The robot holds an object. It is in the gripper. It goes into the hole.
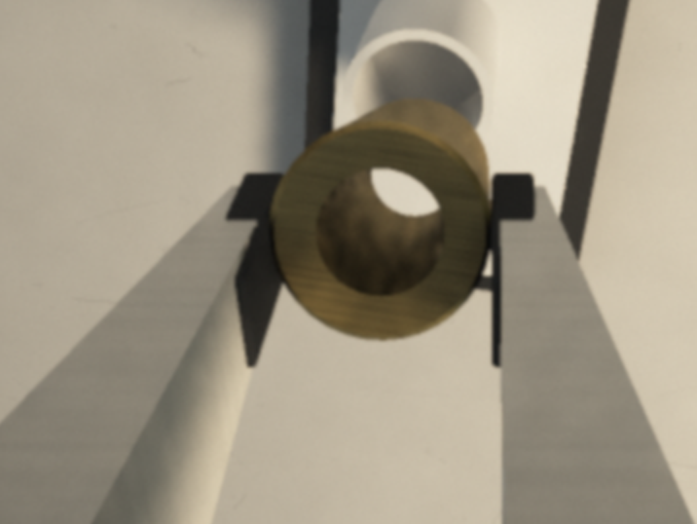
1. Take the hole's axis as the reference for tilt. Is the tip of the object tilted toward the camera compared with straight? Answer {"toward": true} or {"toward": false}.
{"toward": false}
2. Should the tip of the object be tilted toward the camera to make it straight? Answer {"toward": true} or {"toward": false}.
{"toward": true}
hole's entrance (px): (418, 101)
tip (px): (414, 172)
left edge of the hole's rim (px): (354, 84)
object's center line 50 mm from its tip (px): (388, 218)
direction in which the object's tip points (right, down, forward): [-0.01, -0.10, 0.99]
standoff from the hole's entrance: 31.0 mm
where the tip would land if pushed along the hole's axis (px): (431, 103)
